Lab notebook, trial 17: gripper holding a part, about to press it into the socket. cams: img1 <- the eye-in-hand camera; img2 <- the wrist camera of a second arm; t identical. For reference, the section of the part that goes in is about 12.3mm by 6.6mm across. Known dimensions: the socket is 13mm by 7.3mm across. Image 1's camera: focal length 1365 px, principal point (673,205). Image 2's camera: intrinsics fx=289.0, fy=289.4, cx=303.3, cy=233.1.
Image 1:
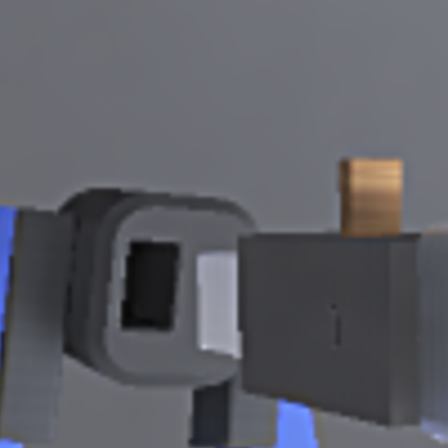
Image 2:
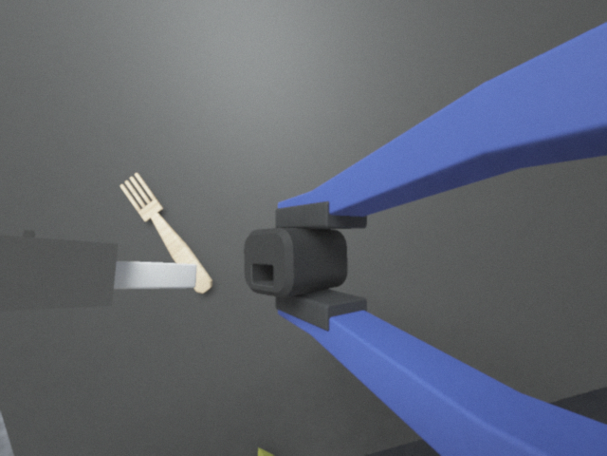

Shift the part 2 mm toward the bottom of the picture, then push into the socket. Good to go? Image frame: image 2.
No. Swing the part's rear end 6° toward the bottom of the picture, pivoting on its leading end. Twist it 6° clockwise, as seen from its rear end. Then make that move, and push it straight in.
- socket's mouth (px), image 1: (150,285)
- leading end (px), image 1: (221,299)
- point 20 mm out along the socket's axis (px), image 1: (192,297)
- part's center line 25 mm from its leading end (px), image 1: (313,311)
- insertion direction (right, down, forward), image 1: [-0.59, -0.03, 0.81]
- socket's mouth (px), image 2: (261,274)
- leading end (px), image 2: (188,276)
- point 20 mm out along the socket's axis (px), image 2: (209,280)
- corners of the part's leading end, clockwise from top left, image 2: (181,267), (196,264), (195,287), (180,287)
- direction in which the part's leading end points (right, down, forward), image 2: [0.74, 0.11, 0.66]
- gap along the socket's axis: 26 mm
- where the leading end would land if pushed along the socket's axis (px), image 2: (260,269)
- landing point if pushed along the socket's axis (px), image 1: (163,283)
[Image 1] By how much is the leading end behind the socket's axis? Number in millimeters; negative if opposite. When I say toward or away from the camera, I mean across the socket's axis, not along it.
2
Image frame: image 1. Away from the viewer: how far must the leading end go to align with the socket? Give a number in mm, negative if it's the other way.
-2
